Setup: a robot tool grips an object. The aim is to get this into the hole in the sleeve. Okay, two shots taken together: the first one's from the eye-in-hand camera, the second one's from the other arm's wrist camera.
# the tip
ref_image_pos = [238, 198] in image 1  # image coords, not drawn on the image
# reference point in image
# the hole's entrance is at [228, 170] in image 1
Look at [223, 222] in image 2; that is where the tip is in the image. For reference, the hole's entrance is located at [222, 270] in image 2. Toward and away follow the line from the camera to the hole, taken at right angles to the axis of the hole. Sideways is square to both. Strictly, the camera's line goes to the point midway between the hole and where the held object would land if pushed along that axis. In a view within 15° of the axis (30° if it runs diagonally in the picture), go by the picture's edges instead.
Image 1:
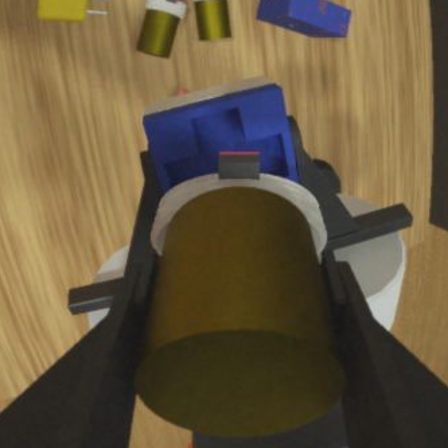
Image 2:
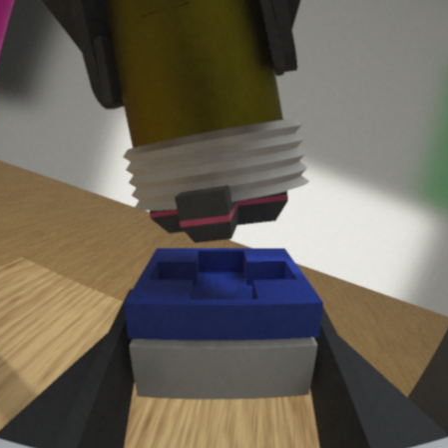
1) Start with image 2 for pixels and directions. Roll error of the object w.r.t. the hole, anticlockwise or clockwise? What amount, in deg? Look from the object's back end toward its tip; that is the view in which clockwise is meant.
clockwise, 12 deg
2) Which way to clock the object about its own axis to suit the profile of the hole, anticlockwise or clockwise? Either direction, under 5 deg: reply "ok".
anticlockwise
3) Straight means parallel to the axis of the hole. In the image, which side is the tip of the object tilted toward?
Right
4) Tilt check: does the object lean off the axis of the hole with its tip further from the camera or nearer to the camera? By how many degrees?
further, 4 deg
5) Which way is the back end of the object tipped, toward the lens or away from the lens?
Toward the lens
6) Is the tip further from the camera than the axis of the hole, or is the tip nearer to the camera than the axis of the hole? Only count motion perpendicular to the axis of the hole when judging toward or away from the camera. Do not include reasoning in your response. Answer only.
nearer
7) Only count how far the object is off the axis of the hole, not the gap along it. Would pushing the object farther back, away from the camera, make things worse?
No
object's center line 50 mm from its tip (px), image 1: [239, 361]
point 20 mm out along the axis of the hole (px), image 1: [241, 200]
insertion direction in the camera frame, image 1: [-0.13, -0.38, 0.92]
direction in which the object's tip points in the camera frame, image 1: [0.03, -0.48, 0.88]
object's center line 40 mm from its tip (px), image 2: [187, 32]
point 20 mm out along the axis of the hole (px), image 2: [222, 181]
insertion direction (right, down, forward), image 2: [0.00, 0.97, 0.25]
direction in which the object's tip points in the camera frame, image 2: [0.18, 0.93, 0.32]
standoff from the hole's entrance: 11.7 mm
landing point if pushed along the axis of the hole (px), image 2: [223, 274]
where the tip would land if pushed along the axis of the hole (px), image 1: [231, 180]
